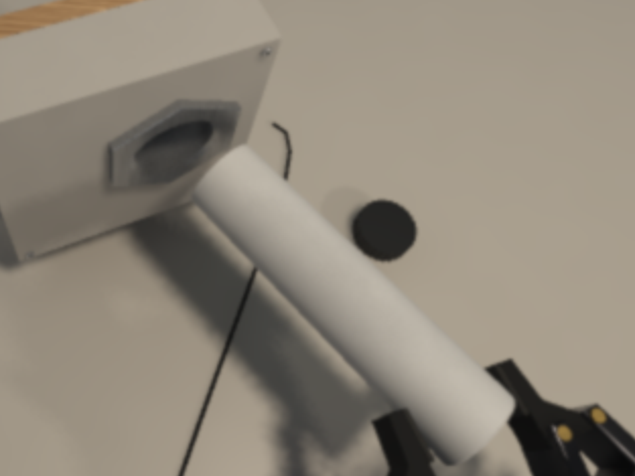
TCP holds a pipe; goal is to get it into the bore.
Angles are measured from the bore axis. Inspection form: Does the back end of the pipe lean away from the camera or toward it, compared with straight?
The back end leans 6° away from the camera.

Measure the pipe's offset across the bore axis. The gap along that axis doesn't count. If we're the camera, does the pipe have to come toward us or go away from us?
toward us

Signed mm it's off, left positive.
-12.4 mm

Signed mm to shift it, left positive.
12.4 mm

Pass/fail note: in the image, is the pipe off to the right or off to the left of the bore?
Off to the right

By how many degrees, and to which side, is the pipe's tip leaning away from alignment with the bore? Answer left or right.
18 degrees, left

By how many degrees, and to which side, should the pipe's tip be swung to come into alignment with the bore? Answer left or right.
18 degrees, right

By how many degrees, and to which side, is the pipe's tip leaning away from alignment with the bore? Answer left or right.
18 degrees, left
